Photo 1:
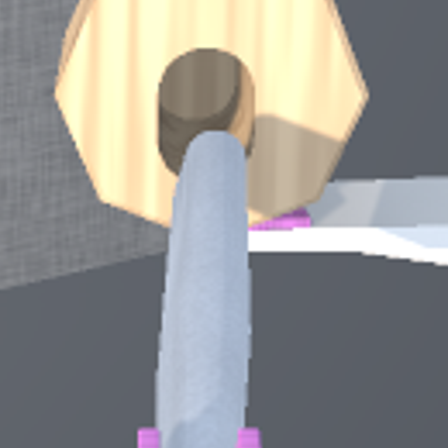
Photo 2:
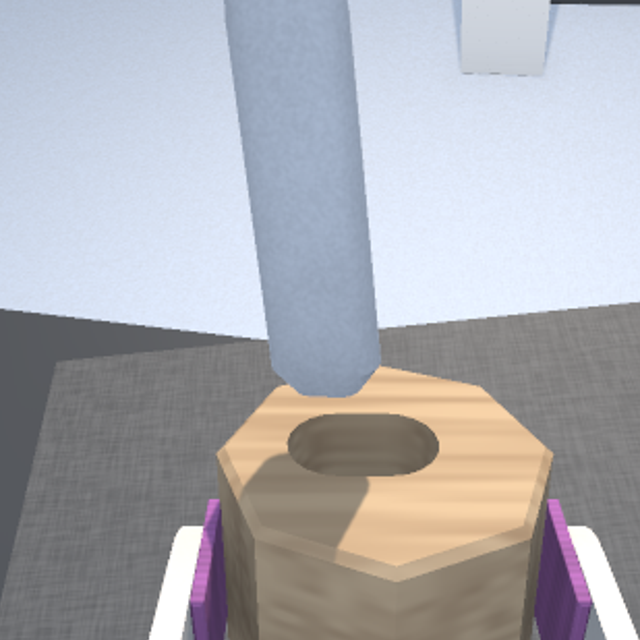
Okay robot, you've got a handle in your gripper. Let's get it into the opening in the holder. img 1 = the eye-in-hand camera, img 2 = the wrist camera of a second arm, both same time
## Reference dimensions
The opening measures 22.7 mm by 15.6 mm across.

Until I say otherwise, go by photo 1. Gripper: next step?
Swing the handle's back end 5 degrees right and 5 degrees towards the camera, pivoting on its leading end. Twist it 15 degrees counterclockwise, as seen from its back end. Move the handle 0.5 cm towards the camera. Then push it straight in.
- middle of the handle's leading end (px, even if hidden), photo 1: x=209, y=167
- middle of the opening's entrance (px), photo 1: x=206, y=116
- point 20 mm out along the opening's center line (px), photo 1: x=214, y=157
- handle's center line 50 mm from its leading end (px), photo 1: x=203, y=347
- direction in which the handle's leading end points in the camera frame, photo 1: [0.04, -0.31, 0.95]
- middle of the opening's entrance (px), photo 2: x=363, y=442
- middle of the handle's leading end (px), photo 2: x=328, y=388
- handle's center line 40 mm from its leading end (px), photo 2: x=297, y=113
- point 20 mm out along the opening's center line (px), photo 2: x=364, y=323
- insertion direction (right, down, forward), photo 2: [0.00, 0.93, 0.37]
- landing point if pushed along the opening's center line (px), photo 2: x=328, y=443
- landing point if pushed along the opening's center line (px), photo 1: x=205, y=147
